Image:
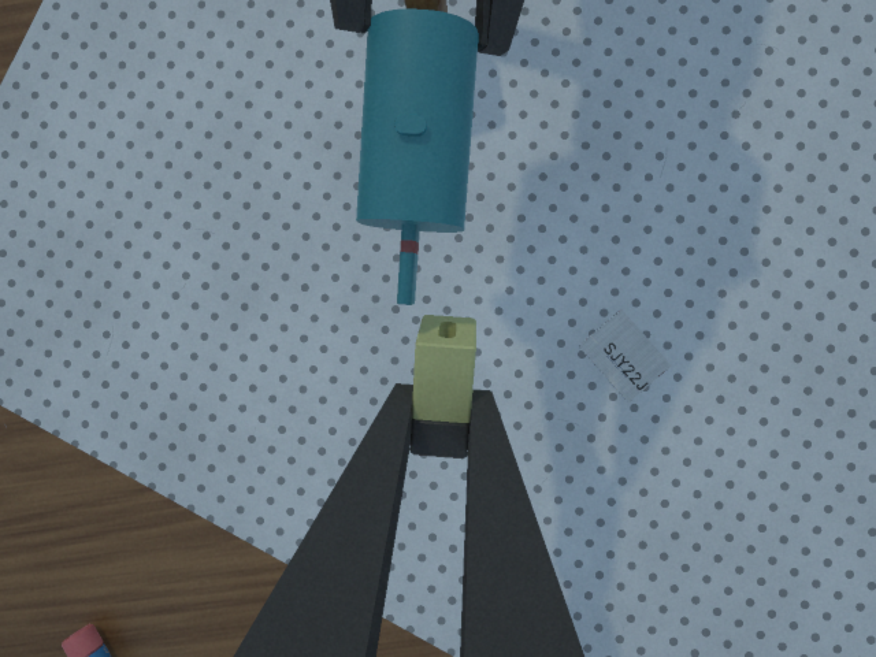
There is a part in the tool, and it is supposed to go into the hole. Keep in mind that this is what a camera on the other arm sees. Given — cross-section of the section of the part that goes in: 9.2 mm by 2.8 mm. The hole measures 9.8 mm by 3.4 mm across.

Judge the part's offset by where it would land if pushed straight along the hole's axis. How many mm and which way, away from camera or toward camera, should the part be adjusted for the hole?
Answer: 3.0 mm away from the camera.

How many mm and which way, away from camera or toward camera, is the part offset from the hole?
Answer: 3.0 mm toward the camera.

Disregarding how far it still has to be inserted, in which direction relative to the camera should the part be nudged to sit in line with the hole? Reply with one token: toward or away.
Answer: away

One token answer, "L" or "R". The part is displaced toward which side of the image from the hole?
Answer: L

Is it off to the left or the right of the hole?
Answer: left

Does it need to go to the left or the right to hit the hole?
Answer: right

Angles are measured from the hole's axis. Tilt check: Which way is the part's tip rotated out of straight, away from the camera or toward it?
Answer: The tip is rotated 15° toward the camera.

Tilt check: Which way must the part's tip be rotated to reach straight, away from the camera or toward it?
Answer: The tip must be rotated 15° away from the camera.
